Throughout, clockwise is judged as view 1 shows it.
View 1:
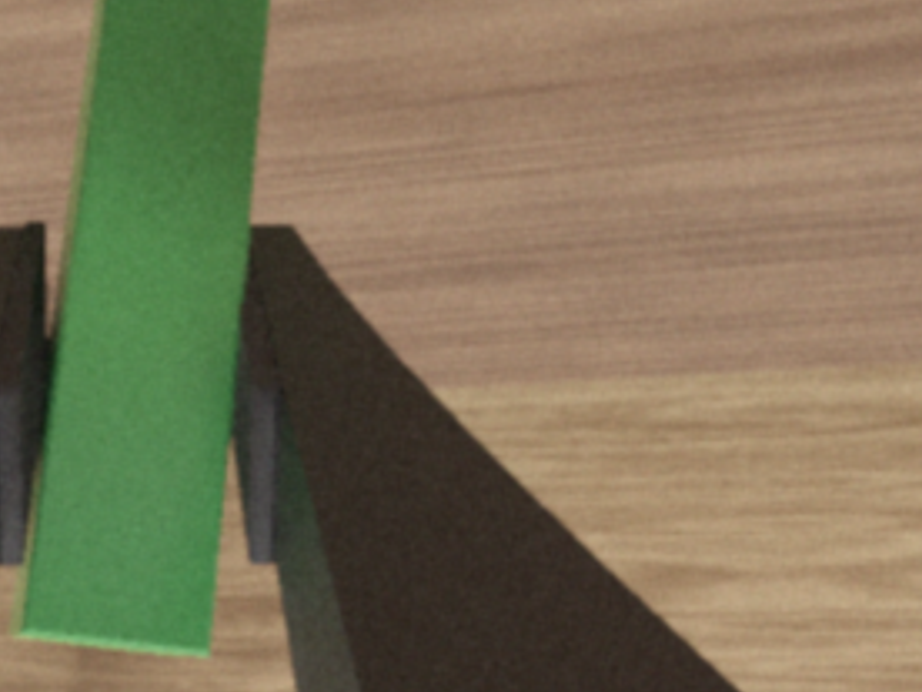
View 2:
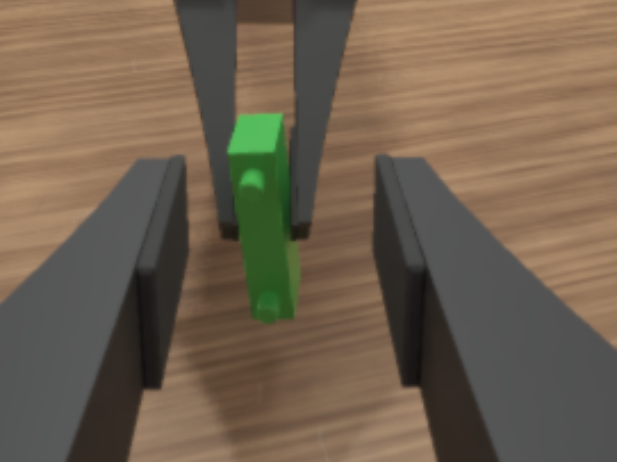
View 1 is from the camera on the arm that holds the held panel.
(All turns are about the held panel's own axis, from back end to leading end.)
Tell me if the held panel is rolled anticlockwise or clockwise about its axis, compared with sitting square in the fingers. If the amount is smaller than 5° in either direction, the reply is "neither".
Clockwise
